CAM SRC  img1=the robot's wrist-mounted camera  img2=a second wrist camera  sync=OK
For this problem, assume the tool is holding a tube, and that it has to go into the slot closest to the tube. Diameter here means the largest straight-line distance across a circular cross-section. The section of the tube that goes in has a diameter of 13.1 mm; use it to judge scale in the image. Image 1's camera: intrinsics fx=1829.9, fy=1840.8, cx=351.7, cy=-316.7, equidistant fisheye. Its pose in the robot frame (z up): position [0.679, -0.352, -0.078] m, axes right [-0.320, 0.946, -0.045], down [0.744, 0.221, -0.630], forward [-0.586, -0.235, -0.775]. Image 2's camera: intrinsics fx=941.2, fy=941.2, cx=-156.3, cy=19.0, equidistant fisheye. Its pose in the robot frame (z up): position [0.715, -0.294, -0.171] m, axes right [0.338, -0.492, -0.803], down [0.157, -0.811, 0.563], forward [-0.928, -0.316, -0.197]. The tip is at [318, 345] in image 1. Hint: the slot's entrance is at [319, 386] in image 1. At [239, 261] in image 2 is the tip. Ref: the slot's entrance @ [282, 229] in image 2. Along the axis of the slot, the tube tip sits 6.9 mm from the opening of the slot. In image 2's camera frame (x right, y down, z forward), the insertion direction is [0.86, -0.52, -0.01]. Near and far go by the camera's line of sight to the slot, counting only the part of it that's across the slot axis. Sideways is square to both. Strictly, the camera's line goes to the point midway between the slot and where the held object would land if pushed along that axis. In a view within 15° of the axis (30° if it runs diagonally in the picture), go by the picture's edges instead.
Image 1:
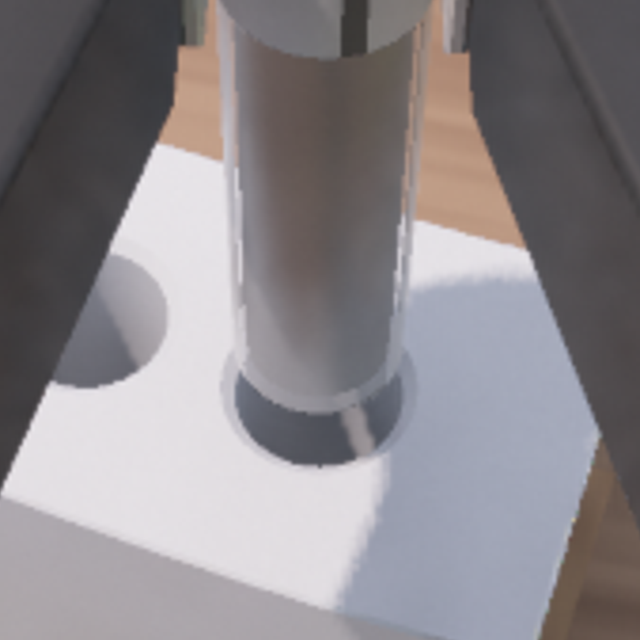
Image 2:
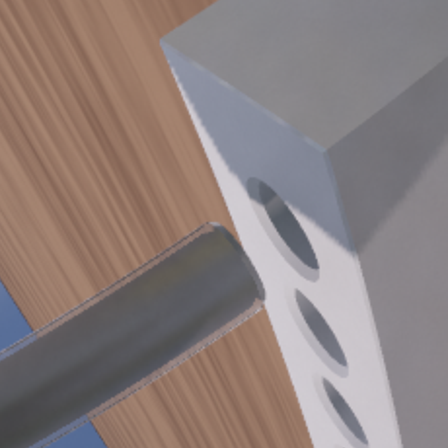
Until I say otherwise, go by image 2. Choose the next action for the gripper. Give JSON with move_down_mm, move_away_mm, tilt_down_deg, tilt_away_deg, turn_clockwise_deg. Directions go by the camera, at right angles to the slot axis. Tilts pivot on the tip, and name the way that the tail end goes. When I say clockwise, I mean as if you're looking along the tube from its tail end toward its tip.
{"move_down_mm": -0.2, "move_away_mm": 0.0, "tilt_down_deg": 0, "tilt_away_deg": 0, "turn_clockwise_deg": 0}
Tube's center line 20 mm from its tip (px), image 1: [321, 199]
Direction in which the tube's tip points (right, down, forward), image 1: [-0.02, 0.77, 0.63]
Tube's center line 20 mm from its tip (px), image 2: [103, 351]
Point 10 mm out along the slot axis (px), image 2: [217, 274]
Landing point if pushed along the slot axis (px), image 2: [283, 230]
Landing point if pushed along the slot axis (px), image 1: [317, 388]
